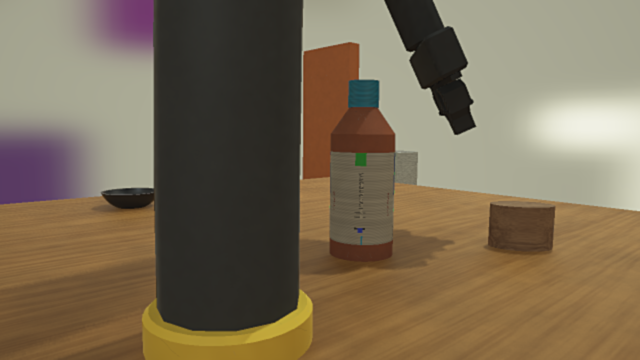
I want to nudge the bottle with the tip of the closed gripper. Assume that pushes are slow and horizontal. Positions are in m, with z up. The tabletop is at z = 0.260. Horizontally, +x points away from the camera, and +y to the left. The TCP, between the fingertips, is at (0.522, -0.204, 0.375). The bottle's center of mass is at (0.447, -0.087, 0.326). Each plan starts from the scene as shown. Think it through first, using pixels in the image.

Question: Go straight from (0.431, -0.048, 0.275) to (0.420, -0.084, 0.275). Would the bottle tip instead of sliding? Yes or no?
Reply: Center of mass: (362, 183)
Path: (318, 241) to (360, 244)
The push is 0.015 m up, and the edge of the base is 0.029 m past the center of mass.
Tipping takes table friction over about 1.9, and most tables have less.
Answer: No

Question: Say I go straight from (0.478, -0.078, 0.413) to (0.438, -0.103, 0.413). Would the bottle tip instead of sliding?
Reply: Center of mass: (362, 183)
Path: (351, 90) to (383, 86)
The push is 0.153 m up, and the edge of the base is 0.029 m past the center of mass.
Tipping takes table friction over about 0.2, and most tables have more.
Answer: Yes.
